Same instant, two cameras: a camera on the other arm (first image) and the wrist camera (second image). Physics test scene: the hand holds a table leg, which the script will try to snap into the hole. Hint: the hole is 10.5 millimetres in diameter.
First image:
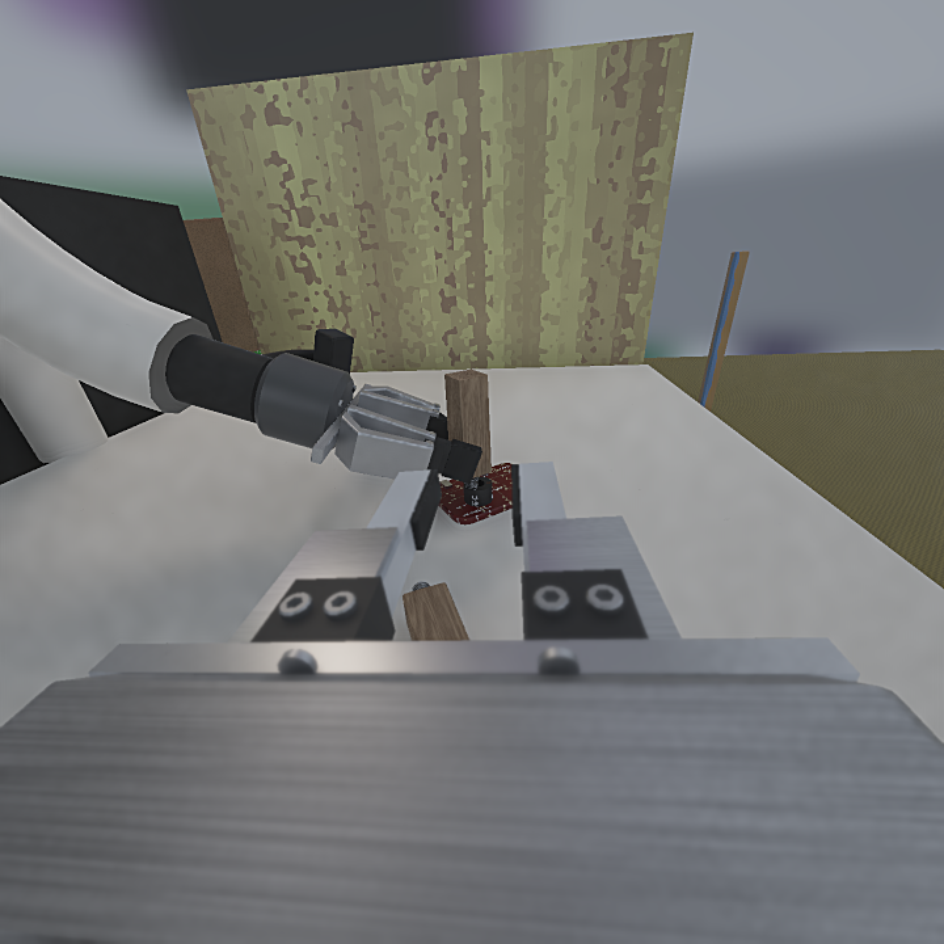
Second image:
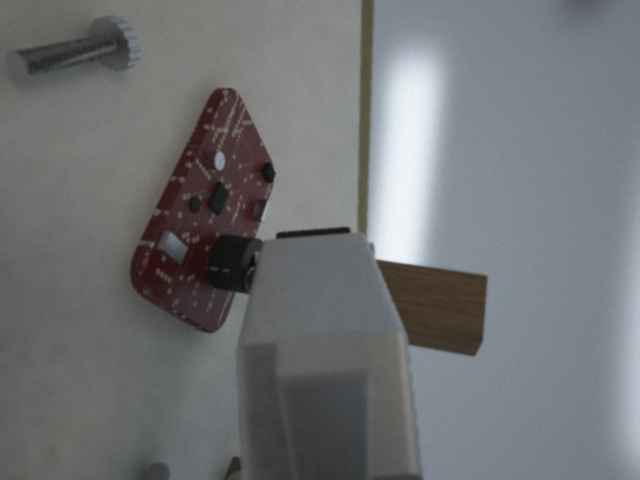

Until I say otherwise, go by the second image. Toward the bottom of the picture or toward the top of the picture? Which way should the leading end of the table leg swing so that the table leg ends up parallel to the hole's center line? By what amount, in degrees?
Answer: 0 deg

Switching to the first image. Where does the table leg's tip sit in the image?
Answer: (471, 485)

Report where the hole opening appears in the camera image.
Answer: (477, 483)

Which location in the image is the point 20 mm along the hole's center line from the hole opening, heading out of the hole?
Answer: (476, 459)

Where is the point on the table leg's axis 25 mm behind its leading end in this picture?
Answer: (470, 454)

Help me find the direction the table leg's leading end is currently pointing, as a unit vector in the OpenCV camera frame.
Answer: [0.05, 0.89, 0.46]

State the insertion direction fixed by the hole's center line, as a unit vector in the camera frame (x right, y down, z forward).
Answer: [0.05, 0.88, 0.46]

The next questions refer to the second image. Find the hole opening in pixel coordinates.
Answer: (254, 266)

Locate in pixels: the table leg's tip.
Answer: (250, 279)

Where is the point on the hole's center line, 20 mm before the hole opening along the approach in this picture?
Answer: (303, 273)

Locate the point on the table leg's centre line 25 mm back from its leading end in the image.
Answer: (312, 289)

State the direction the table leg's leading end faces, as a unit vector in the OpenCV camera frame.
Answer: [-0.95, -0.12, 0.29]

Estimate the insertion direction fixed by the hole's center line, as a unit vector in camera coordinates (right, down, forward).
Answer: [-0.95, -0.12, 0.29]

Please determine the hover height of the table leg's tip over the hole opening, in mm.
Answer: 0.2

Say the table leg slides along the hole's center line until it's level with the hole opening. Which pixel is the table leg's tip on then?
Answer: (250, 279)

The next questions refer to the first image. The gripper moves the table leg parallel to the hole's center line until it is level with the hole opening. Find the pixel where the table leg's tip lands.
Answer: (471, 485)

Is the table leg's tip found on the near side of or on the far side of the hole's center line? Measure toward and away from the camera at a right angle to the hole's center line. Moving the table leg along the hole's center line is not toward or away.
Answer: Near side

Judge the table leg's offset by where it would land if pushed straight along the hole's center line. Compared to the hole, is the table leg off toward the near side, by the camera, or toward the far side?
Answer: Toward the near side, 2.8 mm.
